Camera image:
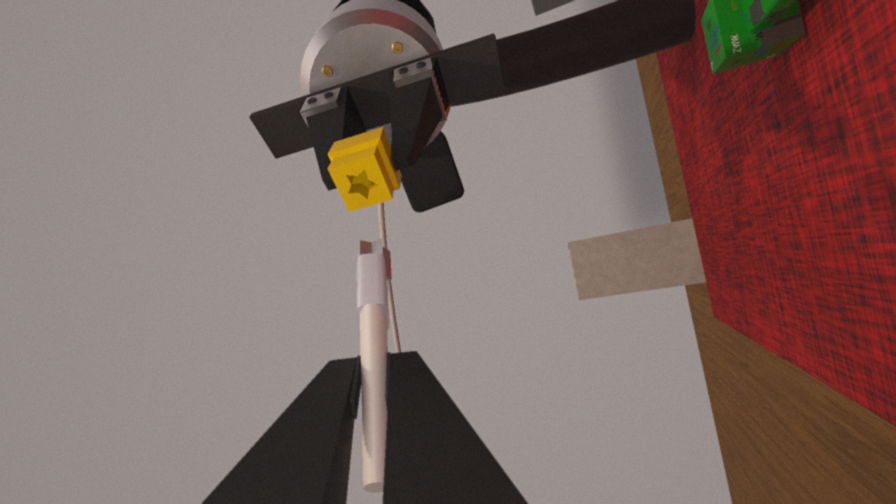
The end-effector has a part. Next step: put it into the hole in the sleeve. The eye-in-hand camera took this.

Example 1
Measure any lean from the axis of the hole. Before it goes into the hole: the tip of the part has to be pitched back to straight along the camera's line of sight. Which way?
Away from the lens

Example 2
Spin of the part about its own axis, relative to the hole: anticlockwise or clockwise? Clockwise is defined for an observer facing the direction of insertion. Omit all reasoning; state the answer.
Clockwise

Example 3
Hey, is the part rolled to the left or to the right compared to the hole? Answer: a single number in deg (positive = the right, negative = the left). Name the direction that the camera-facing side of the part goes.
16

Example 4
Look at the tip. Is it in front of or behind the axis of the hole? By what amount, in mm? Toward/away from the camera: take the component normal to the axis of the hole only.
Behind, 9 mm

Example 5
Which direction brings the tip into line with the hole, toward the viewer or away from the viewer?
Toward

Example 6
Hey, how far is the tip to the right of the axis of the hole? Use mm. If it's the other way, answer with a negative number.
8

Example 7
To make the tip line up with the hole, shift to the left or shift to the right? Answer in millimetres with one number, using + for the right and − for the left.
-8

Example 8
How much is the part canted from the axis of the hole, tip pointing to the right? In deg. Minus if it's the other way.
-10
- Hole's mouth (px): [360, 184]
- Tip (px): [372, 248]
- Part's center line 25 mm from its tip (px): [374, 324]
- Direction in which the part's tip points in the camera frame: [-0.13, -0.77, 0.63]

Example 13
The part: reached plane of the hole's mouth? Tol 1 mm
No
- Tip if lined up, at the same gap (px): [351, 215]
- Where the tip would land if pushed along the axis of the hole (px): [379, 214]
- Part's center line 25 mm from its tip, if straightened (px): [361, 305]
